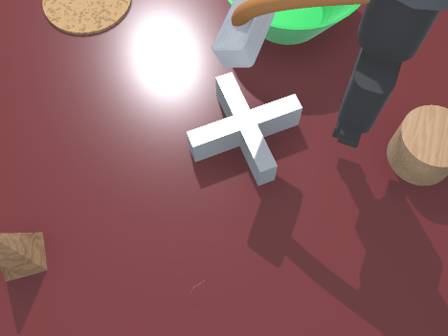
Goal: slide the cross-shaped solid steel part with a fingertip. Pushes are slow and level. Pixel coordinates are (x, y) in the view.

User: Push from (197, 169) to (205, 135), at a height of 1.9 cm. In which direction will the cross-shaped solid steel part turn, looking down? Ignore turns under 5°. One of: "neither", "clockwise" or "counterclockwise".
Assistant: clockwise
